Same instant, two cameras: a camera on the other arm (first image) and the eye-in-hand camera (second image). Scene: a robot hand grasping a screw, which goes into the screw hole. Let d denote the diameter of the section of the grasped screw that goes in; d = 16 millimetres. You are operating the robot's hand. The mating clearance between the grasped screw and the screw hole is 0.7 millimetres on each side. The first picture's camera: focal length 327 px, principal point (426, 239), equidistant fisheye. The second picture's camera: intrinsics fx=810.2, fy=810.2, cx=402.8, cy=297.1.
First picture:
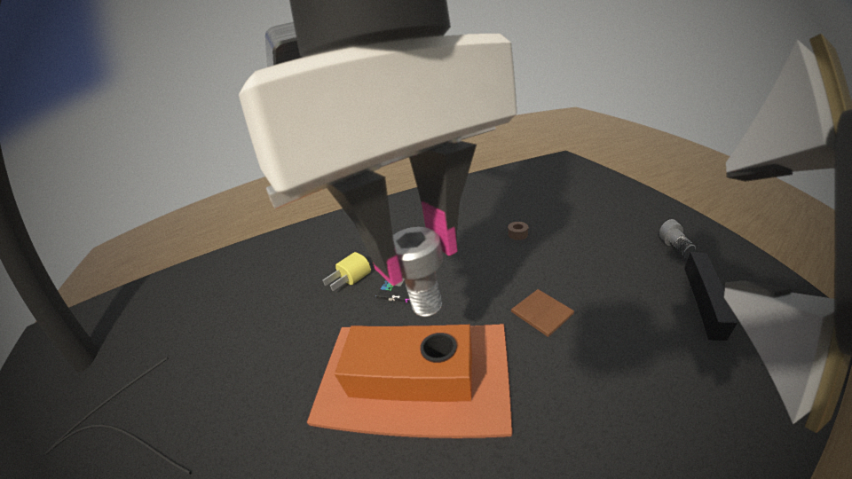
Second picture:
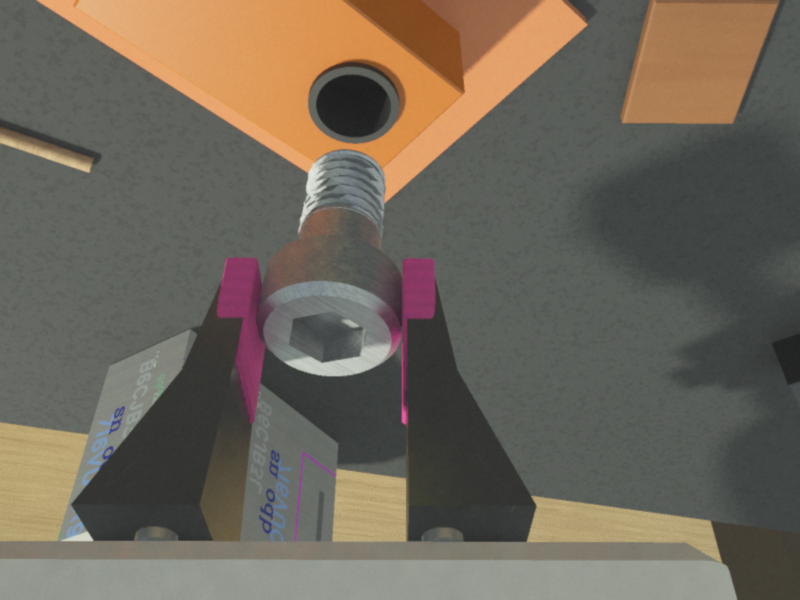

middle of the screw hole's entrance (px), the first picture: (438, 346)
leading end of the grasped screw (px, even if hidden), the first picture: (427, 306)
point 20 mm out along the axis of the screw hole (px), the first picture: (433, 322)
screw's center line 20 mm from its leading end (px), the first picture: (420, 277)
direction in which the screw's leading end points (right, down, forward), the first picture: [0.17, 0.82, 0.54]
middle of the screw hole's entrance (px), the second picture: (353, 107)
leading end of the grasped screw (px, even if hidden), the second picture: (347, 178)
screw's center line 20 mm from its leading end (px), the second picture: (339, 247)
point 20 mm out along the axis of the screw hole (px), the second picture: (349, 161)
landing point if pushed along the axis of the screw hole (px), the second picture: (353, 93)
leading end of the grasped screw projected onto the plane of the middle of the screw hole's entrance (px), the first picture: (434, 342)
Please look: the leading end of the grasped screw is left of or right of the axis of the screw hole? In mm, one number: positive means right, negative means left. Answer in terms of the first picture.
-1.6
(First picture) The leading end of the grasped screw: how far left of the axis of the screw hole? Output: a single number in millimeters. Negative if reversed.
1.6
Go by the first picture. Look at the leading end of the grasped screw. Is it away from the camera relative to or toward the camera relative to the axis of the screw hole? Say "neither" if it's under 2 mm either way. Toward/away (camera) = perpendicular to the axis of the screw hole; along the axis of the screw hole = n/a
away
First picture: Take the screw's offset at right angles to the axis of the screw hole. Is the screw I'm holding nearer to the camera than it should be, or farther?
It's farther than it should be.
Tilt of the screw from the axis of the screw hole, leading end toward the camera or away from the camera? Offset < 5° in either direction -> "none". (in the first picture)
none
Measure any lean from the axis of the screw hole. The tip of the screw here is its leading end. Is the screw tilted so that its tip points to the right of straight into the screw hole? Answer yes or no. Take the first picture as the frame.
yes
